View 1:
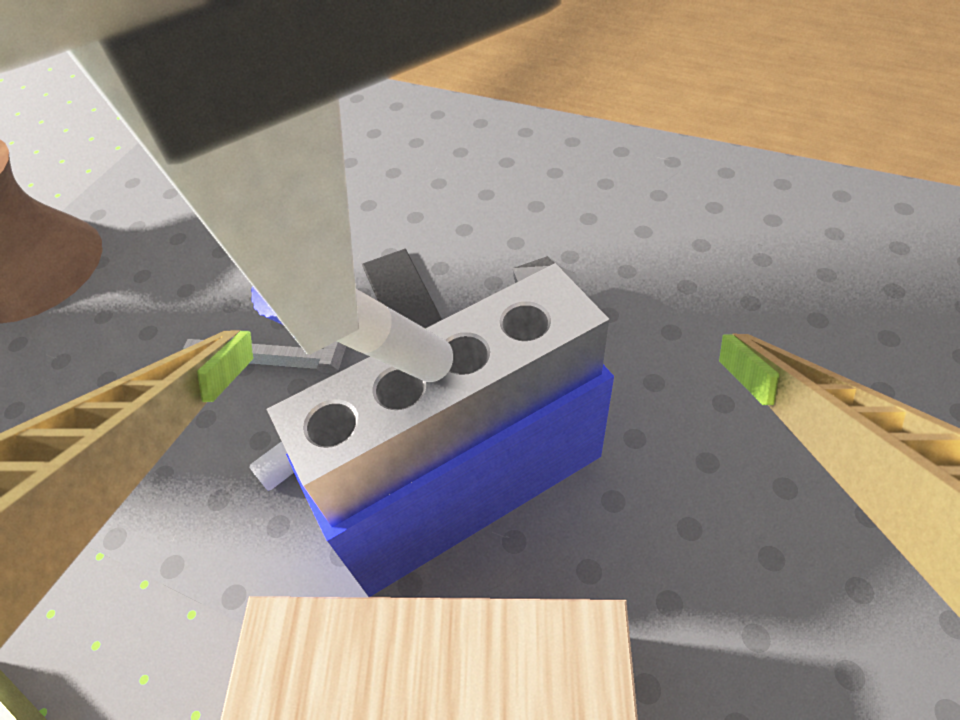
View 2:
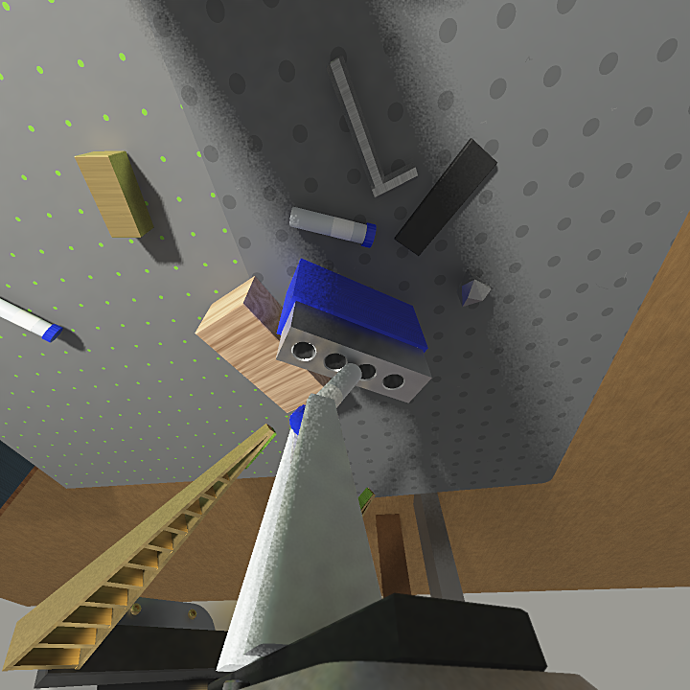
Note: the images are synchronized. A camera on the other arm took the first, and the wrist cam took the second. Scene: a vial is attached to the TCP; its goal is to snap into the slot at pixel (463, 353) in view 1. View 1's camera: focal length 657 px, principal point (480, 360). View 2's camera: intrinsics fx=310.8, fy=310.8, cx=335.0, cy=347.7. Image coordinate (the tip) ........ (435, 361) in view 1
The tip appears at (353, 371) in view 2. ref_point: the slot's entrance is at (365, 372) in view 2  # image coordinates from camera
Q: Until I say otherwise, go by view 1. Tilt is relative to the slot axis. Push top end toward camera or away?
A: away
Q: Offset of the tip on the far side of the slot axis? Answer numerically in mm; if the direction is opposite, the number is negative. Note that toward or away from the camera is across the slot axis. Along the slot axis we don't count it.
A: -2.9
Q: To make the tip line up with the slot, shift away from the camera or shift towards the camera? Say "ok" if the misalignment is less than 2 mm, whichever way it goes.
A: away
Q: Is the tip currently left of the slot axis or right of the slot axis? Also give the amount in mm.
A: left, 7.5 mm
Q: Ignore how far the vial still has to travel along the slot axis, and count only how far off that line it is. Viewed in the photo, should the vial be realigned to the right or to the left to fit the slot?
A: Right
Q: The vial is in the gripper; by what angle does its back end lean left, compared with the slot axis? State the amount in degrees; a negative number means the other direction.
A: 28
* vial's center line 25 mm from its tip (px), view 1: (372, 328)
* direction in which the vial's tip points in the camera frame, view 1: [0.50, 0.29, 0.82]
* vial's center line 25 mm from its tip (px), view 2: (332, 393)
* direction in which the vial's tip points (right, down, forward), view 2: [0.45, -0.38, 0.81]
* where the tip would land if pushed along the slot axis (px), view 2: (352, 368)
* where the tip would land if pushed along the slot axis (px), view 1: (436, 367)
